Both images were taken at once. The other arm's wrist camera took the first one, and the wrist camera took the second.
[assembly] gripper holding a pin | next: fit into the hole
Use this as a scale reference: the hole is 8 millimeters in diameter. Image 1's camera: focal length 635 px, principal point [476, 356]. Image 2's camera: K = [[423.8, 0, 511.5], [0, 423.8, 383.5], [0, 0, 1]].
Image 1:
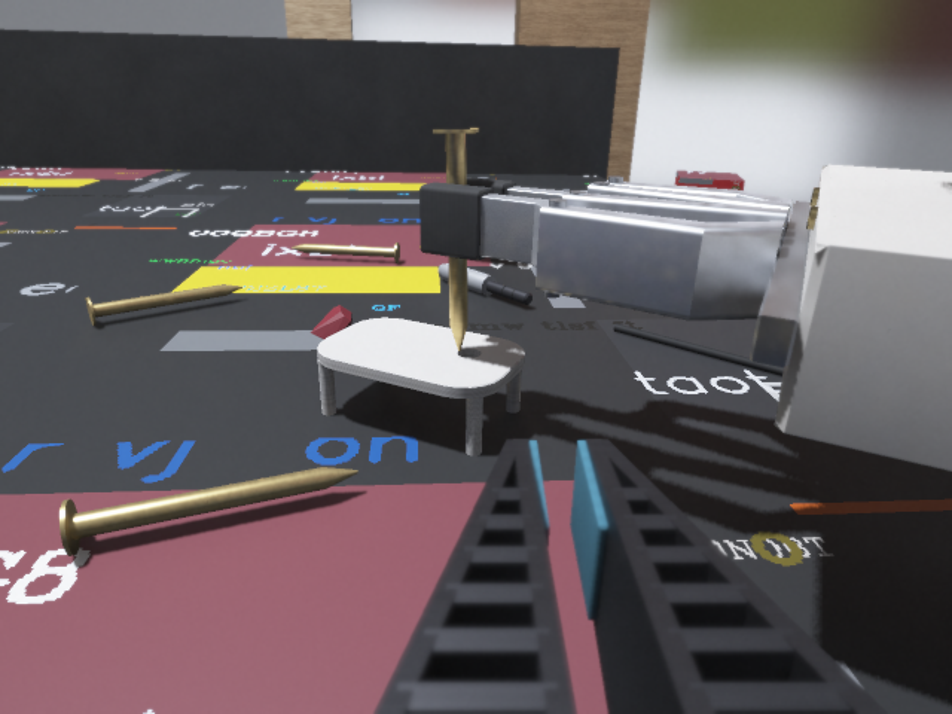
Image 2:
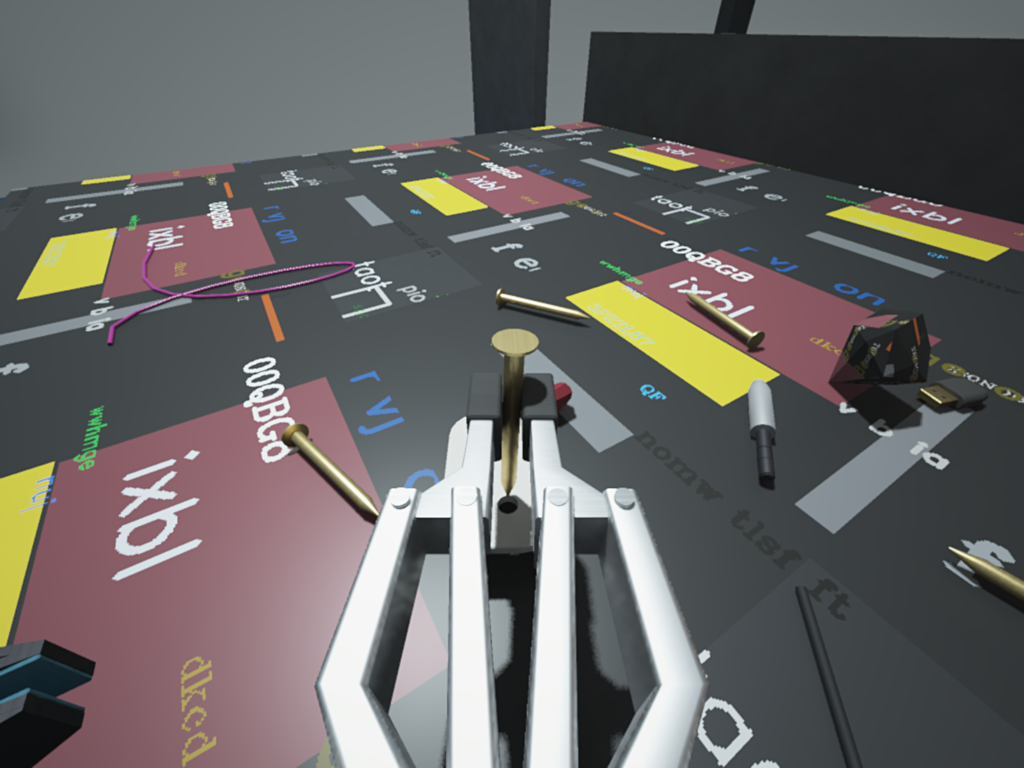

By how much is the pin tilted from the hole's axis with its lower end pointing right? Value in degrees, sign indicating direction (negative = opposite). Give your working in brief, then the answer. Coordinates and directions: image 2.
Lower end at [507, 495]
50 mm back along its center line: [512, 393]
If it were straight, that would be at [506, 398]
The difference has a component of 6.1 px right
At about 3.26 px/mm, that's 6.1 / 3.26 = 1.9 mm
Its rear end leans asin(1.9 / 50) = 2° that way, so its lower end points left
Answer: -2
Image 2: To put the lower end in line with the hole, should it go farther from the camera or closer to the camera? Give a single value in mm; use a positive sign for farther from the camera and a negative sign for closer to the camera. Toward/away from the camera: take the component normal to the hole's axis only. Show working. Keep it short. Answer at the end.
Image 2: lower end at [507, 495], hole at [507, 504]
Image 1: lower end at [459, 350], hole at [469, 353]
Let g be the gap along the axis, d the offset away from image 2's camera, and s the offset to the right in image 2
s ≈ 0.0 mm
In image 2 it looks 3.1 mm out along the axis: 0.56 g + 0.83 d = 3.1
In image 1 it looks 0.8 mm out along the axis: 0.92 g + 0.17 d + 0.35 s = 0.8
Solving: g = 0.2 mm, d = 3.6 mm
Answer: -3.6
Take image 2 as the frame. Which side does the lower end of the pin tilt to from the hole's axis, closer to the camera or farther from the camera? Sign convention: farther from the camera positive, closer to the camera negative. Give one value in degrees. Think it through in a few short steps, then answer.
If it were straight, the pin would be seen about 35° from end-on
It's seen about 38° from end-on
Its rear end leans 38 - 35 = 3° farther from the camera, so its lower end points closer to the camera
Answer: -3
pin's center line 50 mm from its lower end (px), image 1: [456, 195]
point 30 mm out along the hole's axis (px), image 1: [470, 263]
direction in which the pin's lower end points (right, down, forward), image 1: [0.01, 0.94, 0.34]
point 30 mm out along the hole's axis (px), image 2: [507, 451]
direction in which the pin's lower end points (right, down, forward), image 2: [-0.04, 0.79, 0.61]
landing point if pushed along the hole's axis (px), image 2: [507, 496]
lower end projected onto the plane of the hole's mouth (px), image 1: [459, 351]
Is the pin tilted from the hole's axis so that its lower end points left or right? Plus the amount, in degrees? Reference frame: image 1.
right, 2 degrees
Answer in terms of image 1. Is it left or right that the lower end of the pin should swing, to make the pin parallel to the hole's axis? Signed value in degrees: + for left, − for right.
+2
